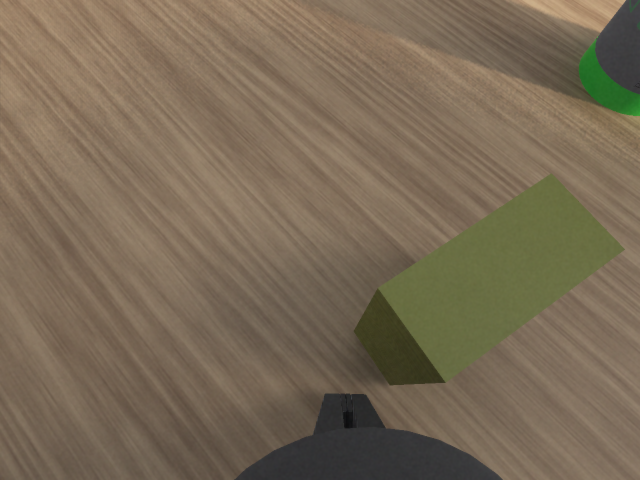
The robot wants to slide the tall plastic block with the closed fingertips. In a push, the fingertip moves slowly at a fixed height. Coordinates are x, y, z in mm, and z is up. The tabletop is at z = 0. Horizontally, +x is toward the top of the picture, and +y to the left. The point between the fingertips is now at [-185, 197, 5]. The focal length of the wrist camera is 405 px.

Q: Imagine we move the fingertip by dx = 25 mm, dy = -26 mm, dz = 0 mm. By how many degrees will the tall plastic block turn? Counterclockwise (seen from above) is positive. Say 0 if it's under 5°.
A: 0
